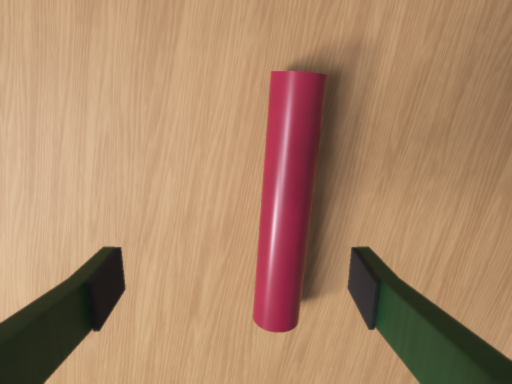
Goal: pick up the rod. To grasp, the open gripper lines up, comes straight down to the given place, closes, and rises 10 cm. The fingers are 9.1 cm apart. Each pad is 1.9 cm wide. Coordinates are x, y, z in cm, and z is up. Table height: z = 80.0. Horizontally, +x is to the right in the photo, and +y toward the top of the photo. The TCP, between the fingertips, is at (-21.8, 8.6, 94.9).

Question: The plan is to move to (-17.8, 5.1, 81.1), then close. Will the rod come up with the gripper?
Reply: Yes.

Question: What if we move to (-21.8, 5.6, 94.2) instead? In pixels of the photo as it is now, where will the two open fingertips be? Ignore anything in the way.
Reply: (136, 322) and (339, 320)

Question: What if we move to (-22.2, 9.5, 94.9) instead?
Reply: (112, 247) and (342, 247)

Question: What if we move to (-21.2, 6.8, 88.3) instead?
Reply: (175, 241) and (325, 241)

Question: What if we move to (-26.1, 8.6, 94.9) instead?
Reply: (14, 269) and (243, 269)

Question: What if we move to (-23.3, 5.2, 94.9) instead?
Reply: (97, 340) and (309, 339)

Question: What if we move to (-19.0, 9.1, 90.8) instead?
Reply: (206, 219) and (381, 220)
